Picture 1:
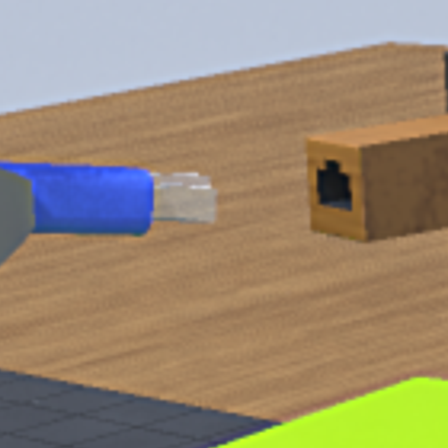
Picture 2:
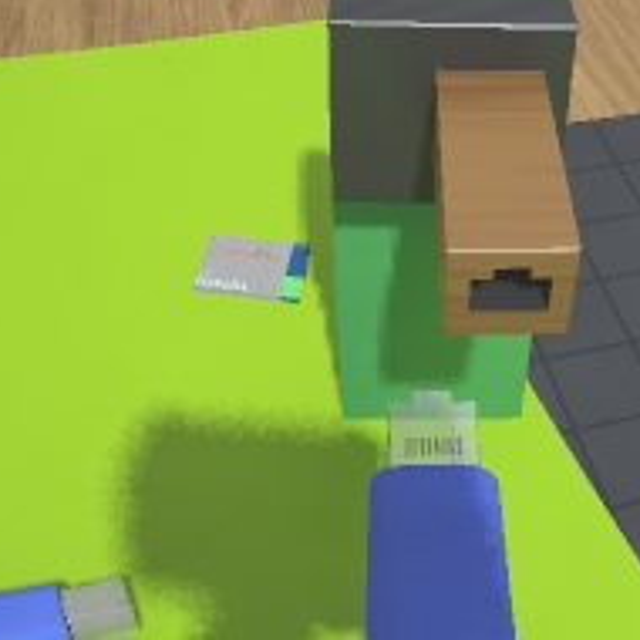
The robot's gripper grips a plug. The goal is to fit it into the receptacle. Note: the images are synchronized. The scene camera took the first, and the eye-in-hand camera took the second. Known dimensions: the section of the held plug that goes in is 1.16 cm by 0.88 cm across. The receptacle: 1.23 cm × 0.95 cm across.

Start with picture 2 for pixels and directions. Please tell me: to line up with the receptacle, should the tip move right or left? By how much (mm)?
Right, 12.5 mm
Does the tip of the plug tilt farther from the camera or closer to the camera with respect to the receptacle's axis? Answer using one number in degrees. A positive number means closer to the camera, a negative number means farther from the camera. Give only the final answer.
-10
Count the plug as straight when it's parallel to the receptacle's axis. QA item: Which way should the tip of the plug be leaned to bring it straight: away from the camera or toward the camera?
The tip should be leaned 10° toward the camera.
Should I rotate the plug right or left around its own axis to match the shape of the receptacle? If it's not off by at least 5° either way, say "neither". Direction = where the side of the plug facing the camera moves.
neither
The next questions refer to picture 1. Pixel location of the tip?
x=202, y=203
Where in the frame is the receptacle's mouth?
x=334, y=189
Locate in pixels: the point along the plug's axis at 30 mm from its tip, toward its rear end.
x=66, y=199
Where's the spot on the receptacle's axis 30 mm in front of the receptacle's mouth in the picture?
x=203, y=211
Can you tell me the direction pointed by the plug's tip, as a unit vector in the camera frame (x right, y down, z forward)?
[0.87, 0.03, 0.50]
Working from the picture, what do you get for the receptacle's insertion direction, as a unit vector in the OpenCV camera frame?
[0.86, -0.15, 0.49]
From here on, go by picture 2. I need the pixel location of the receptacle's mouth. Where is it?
x=510, y=295
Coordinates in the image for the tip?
x=432, y=418
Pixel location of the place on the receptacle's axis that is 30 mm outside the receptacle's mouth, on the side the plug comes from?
x=531, y=453
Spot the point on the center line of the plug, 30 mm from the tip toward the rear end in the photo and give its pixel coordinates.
x=438, y=588
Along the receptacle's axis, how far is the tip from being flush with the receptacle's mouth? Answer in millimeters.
22.9 mm
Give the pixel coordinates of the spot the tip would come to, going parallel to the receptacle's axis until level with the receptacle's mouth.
x=426, y=299
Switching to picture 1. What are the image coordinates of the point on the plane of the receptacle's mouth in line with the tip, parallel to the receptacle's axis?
x=300, y=187
